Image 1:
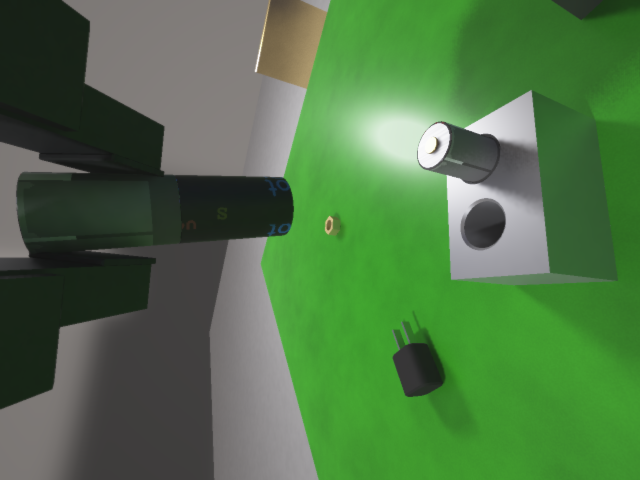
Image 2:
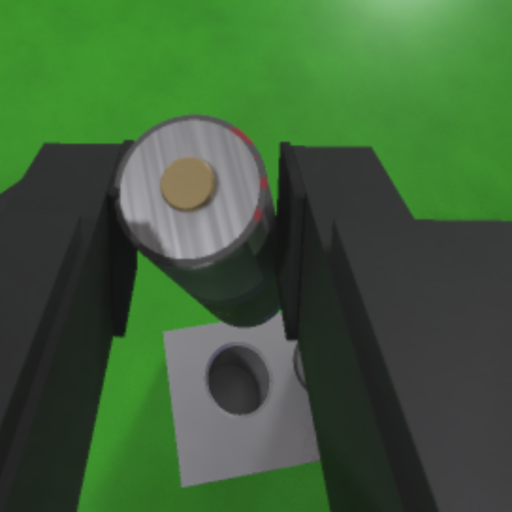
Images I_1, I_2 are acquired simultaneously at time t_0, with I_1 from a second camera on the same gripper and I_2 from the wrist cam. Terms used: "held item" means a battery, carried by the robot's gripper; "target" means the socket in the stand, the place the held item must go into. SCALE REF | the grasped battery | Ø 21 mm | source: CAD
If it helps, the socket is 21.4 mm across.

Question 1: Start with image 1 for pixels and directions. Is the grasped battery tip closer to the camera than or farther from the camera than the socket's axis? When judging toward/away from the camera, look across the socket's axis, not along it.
Farther
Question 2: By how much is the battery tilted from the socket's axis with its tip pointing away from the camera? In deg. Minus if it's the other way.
8
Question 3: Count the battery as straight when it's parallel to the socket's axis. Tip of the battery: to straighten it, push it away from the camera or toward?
Toward
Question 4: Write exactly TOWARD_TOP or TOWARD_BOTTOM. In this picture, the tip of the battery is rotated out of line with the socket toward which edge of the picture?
TOWARD_TOP
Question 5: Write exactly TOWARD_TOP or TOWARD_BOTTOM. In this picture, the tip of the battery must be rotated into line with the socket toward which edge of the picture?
TOWARD_BOTTOM
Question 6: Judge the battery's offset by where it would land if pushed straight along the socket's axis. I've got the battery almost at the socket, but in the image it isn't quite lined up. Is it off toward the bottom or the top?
bottom
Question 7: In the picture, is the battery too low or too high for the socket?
It's too low in the picture.
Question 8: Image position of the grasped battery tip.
(282, 206)
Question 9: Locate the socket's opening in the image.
(481, 224)
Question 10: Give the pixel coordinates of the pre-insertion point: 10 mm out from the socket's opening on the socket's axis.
(465, 221)
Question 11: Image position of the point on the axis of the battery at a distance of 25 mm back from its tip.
(210, 208)
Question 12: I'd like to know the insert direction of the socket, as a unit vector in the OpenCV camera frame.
[0.91, 0.12, 0.40]
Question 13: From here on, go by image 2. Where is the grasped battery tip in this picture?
(243, 278)
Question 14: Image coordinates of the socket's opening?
(239, 379)
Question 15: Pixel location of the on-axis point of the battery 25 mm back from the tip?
(230, 256)
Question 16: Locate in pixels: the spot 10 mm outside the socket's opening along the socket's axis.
(241, 374)
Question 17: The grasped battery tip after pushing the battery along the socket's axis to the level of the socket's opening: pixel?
(222, 352)
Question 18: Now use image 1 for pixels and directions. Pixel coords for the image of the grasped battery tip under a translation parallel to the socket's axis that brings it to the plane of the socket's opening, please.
(465, 236)
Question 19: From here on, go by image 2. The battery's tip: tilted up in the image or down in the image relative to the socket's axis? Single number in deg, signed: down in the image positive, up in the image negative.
-6
